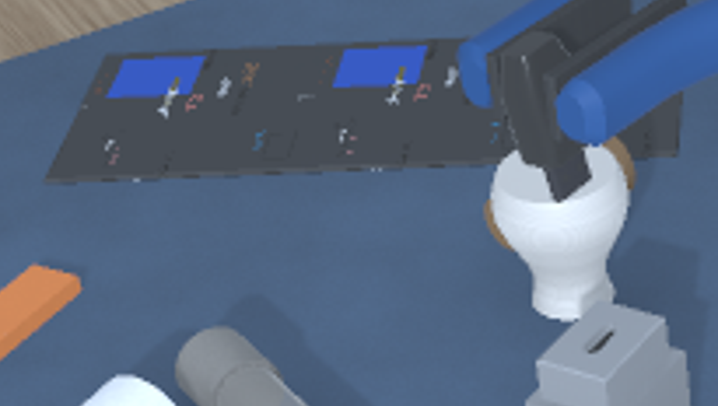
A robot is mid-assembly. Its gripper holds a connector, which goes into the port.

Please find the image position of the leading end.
(572, 189)
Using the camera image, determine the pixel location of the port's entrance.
(601, 338)
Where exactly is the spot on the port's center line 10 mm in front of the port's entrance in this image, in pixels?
(594, 288)
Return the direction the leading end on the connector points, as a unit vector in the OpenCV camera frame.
[0.23, 0.78, 0.58]
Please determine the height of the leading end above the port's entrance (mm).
29.0
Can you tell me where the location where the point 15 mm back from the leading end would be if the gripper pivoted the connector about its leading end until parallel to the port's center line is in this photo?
(561, 105)
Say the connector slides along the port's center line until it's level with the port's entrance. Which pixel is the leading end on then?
(592, 339)
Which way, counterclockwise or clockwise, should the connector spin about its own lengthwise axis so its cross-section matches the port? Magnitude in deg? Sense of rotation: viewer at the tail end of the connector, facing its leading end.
Can't tell exactly from this view: probably between 14° clockwise and 14° counterclockwise. I'd look again from closer, or from another side.
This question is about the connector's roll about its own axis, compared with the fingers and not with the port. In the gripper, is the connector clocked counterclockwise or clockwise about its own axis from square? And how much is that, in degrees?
Unclear from this view: probably between 18° clockwise and 10° counterclockwise. I'd look again from closer, or from another side.
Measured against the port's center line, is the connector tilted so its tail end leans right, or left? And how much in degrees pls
9° left
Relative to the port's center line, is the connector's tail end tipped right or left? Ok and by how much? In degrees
9° left
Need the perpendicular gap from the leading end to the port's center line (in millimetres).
1.4
